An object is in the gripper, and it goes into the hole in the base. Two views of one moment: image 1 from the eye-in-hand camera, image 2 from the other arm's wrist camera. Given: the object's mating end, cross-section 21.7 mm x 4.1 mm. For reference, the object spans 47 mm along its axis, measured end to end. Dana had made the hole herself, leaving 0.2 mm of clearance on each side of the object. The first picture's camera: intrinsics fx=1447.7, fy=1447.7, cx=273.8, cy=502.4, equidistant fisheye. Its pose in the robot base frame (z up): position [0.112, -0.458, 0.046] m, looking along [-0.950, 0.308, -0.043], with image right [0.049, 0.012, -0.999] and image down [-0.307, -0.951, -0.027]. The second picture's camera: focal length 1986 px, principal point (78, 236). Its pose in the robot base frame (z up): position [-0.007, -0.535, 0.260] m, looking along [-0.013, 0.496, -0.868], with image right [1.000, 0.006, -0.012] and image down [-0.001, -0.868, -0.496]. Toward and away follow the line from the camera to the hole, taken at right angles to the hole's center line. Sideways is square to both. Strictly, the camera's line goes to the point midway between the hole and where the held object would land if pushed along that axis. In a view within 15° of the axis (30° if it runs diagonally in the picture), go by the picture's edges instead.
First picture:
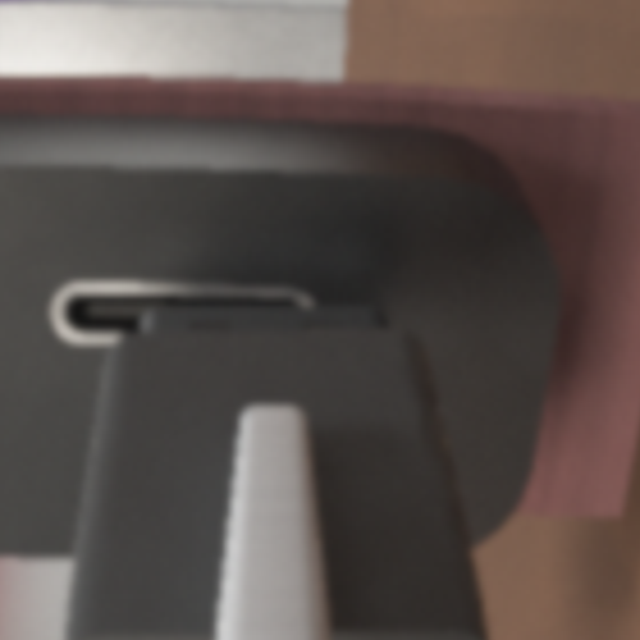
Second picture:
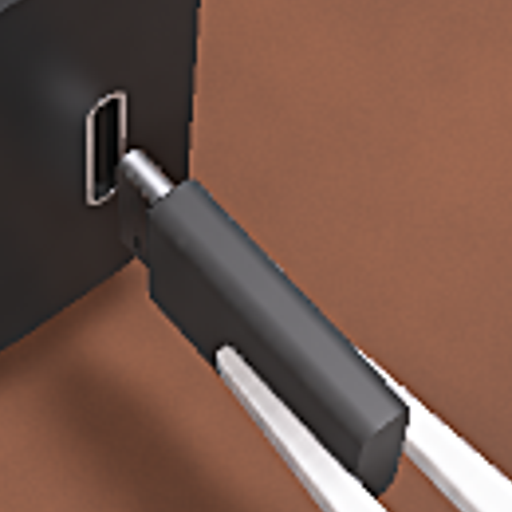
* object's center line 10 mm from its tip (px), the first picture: (267, 381)
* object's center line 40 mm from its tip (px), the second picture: (337, 419)
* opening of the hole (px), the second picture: (105, 150)
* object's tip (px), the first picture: (265, 325)
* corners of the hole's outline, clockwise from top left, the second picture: (91, 111), (120, 92), (119, 186), (92, 204)
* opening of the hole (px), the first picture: (183, 315)
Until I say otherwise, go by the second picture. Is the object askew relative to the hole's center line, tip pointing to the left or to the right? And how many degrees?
0°
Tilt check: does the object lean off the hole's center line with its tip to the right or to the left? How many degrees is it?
0°
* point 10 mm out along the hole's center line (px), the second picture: (156, 204)
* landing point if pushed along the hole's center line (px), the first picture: (264, 307)
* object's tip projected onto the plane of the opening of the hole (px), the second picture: (112, 176)
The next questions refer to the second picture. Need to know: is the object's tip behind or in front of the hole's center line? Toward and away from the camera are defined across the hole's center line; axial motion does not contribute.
behind
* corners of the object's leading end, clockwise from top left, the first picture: (141, 306), (388, 304), (386, 345), (143, 347)
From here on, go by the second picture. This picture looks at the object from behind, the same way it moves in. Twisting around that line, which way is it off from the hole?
Counterclockwise.
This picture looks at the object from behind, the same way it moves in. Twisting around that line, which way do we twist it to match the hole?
Clockwise.
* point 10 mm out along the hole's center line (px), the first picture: (179, 368)
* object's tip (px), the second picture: (129, 195)
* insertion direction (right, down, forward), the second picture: [-0.61, -0.68, 0.40]
